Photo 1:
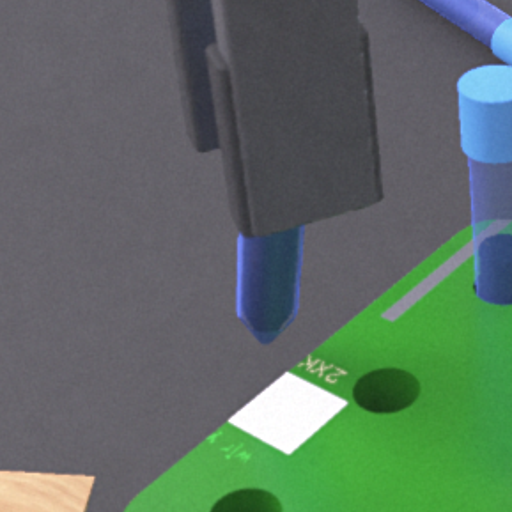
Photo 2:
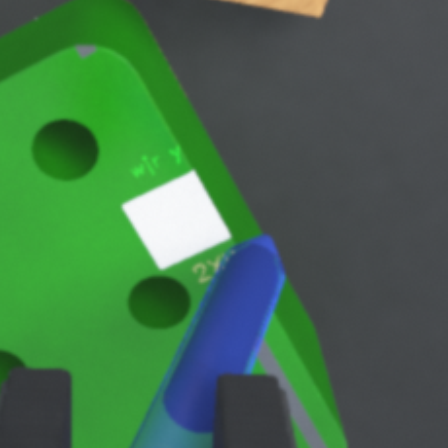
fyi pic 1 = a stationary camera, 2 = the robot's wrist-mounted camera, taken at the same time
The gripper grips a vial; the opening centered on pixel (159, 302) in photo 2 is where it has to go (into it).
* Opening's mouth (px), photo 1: [386, 390]
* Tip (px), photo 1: [265, 338]
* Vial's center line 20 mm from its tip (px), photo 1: [269, 273]
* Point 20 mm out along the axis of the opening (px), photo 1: [377, 301]
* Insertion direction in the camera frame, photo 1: [0.07, 0.88, 0.47]
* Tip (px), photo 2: [265, 241]
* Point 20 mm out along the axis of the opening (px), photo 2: [159, 368]
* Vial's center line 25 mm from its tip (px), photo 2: [231, 321]
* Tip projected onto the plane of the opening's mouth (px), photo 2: [262, 230]
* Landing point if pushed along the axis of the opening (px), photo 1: [267, 355]

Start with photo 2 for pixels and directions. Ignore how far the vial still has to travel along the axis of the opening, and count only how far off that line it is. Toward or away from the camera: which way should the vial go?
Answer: Away from the camera

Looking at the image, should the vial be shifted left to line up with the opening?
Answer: Yes

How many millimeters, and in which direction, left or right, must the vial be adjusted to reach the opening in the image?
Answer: 21 mm, left

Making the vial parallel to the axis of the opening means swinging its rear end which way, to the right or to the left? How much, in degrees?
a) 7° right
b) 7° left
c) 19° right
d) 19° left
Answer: c

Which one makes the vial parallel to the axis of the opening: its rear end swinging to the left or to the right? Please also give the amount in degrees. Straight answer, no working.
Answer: 19° right

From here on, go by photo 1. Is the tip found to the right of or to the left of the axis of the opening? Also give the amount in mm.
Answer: 21 mm left
